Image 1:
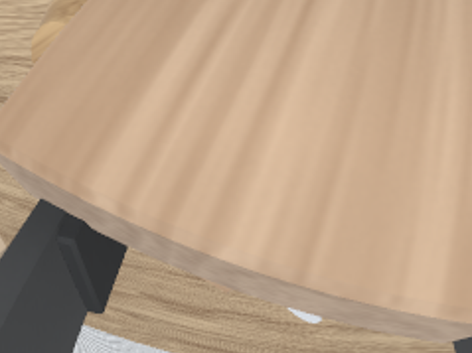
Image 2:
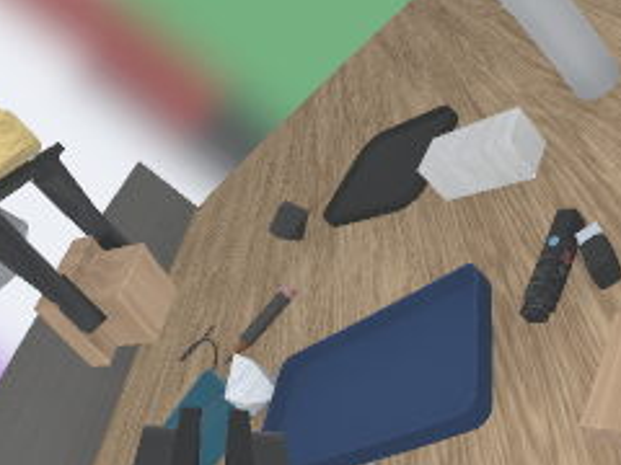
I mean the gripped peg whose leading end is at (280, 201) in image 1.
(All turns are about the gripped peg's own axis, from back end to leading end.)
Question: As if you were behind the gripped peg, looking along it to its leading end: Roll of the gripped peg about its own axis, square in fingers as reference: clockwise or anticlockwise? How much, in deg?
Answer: Clockwise, 16°

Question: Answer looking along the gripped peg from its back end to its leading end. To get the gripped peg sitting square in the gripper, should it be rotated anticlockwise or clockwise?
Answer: Anticlockwise
